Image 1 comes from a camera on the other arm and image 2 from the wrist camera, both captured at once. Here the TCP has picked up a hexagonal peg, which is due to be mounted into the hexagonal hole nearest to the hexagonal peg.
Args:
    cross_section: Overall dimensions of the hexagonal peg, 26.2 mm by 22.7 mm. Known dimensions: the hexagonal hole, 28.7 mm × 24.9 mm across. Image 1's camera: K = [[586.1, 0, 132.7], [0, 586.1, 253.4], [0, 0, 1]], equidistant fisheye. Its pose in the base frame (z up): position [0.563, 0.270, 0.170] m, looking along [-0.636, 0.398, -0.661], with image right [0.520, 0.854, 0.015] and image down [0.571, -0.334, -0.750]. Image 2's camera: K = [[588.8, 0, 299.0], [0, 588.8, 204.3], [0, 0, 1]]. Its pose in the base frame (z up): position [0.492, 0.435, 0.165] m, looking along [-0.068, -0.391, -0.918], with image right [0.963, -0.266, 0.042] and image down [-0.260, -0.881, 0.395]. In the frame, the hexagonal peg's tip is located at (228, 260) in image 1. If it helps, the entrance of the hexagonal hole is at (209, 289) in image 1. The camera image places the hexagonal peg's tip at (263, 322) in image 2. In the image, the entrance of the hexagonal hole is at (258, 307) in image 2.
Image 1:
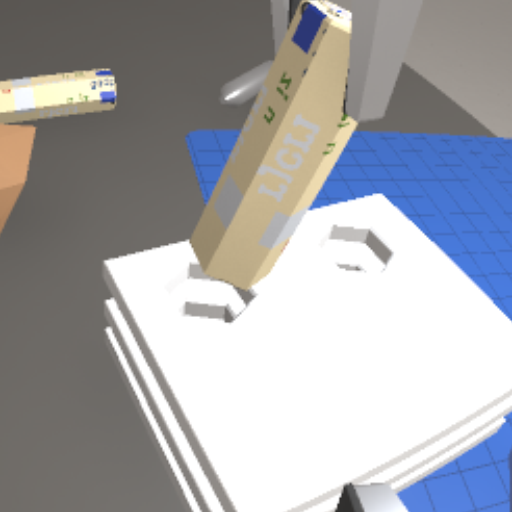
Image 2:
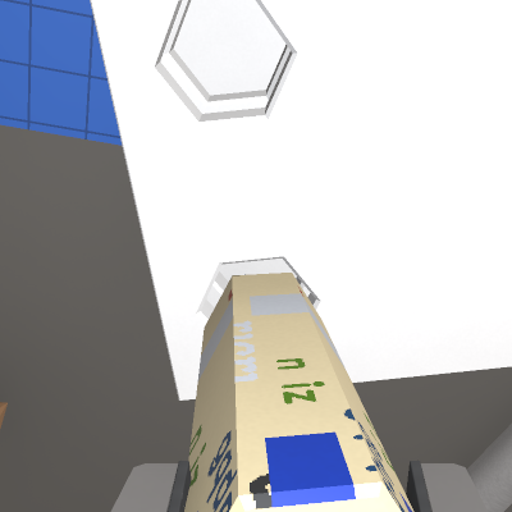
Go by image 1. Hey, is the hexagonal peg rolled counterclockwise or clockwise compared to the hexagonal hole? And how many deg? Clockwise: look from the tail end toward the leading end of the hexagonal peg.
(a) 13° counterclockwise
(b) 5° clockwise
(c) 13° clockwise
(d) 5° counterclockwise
b
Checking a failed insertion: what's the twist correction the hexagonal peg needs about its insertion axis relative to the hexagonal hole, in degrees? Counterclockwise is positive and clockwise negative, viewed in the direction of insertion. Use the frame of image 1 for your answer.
5°
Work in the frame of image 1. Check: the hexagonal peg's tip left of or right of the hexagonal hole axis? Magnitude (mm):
right, 4.5 mm
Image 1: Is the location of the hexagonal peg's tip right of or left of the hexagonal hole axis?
right
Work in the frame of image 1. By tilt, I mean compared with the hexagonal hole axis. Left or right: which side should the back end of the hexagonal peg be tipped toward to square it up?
Left
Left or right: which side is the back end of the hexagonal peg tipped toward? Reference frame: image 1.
Right
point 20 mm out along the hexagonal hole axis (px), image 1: (216, 240)
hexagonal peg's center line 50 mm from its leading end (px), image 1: (302, 120)
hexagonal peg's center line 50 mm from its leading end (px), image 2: (284, 441)
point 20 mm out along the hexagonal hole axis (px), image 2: (256, 359)
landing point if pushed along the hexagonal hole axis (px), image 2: (264, 292)
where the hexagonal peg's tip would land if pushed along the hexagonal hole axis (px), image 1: (223, 290)
